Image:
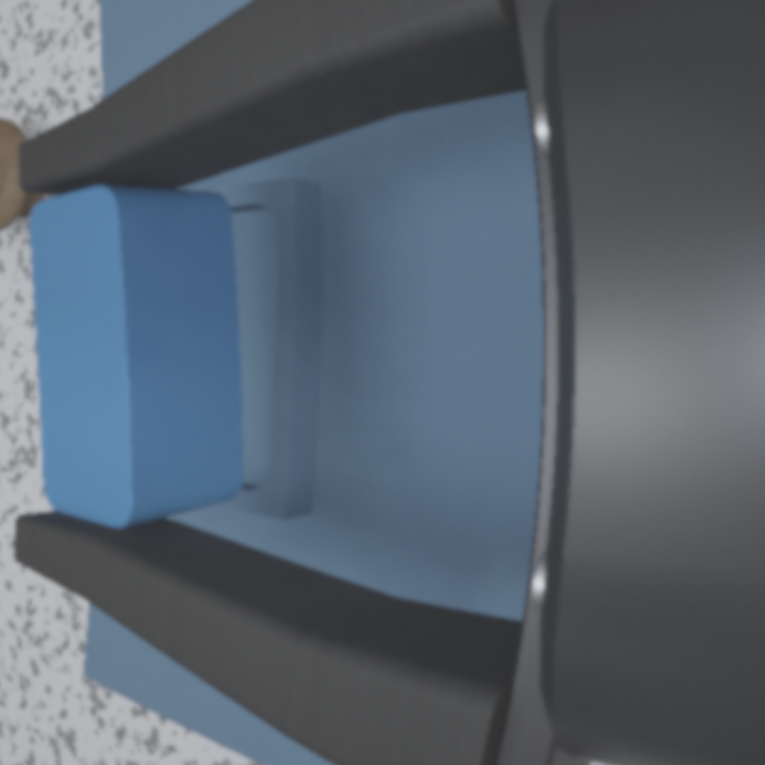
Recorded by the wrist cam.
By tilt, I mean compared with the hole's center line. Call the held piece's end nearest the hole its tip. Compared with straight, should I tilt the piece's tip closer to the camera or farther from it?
Farther from the camera.
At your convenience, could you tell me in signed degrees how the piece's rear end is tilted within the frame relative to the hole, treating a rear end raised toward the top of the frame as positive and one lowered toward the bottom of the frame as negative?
-4.7°
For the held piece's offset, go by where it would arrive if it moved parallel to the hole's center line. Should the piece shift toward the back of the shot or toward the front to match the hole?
Toward the back
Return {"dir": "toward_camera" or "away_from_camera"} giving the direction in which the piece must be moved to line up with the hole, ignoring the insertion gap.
{"dir": "away_from_camera"}
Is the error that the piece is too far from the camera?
No
